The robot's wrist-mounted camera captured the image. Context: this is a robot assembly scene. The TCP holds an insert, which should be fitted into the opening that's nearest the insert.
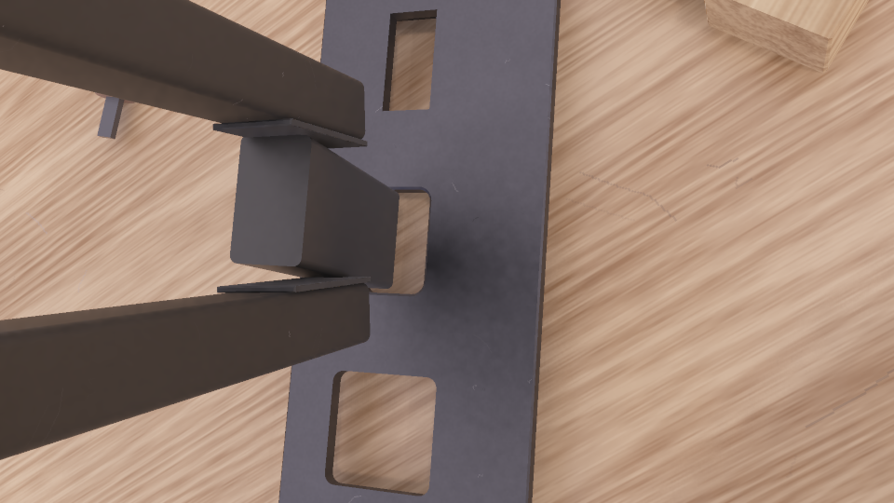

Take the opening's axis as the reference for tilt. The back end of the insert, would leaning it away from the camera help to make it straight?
Yes
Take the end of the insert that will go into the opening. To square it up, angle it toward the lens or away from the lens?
Toward the lens
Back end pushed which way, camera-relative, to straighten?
Away from the camera.
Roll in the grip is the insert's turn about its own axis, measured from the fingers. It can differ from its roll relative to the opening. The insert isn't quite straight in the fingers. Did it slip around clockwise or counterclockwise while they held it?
It slipped around clockwise, 4 degrees.
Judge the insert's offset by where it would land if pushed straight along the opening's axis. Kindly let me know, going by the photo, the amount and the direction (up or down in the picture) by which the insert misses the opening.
Down, 1.6 mm
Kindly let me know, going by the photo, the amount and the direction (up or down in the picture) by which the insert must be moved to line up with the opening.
Up, 1.6 mm
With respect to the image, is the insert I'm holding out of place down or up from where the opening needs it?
down
